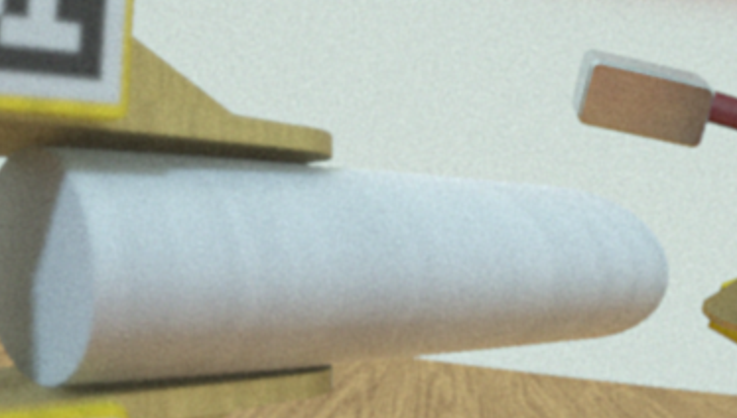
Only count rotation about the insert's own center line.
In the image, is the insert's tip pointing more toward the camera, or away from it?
away
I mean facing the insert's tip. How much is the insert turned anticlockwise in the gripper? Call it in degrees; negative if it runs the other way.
7
